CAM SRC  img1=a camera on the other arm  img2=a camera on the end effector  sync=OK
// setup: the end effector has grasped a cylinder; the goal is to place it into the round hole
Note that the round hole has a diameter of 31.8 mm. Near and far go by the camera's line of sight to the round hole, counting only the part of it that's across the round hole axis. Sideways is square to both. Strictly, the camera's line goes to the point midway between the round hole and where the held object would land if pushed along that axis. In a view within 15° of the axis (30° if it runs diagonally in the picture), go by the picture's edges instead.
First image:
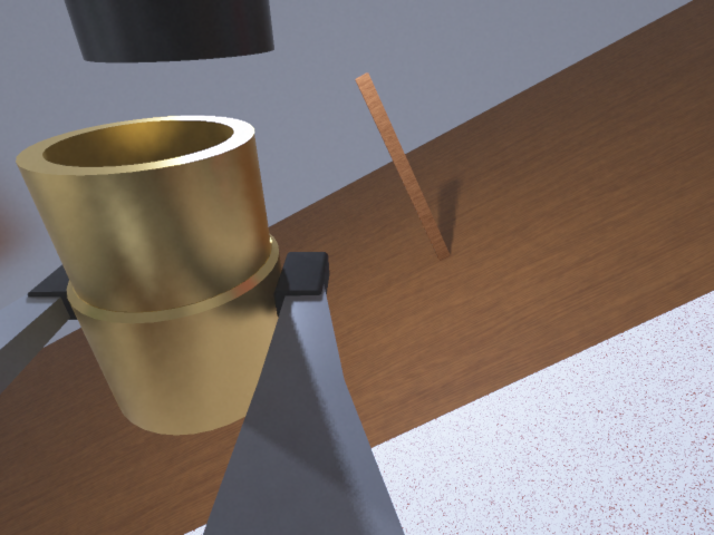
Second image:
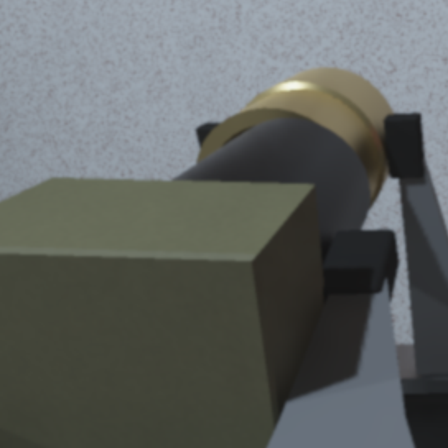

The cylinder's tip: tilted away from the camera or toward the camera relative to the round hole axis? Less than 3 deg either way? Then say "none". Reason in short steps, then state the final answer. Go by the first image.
If it were straight, the cylinder would be seen about 86° from end-on
It's seen about 86° from end-on
Its back end leans 86 - 86 = 0°
Answer: none

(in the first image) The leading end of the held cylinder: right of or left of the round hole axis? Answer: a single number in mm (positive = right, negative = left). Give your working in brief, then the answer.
Tip at (184, 52), round hole at (145, 139)
Gap along the axis ≈ 13.5 mm
Pushed straight in, it lands at (201, 132)
Its miss has a component of 57.0 px right
Scale that way ≈ 5.74 px/mm
Offset = 57.0 / 5.74 = 9.9 mm
Answer: 9.9
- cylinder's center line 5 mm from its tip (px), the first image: (177, 19)
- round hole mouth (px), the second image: (278, 192)
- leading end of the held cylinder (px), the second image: (297, 191)
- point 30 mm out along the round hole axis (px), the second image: (230, 242)
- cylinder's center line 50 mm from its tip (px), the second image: (195, 306)
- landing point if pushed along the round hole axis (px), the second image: (313, 172)
